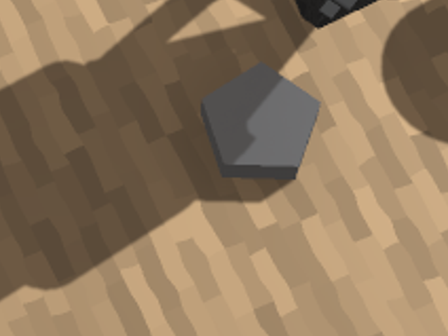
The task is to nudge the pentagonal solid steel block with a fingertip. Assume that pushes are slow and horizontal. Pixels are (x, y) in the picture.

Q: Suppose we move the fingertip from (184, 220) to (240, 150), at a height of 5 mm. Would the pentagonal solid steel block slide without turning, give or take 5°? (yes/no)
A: yes
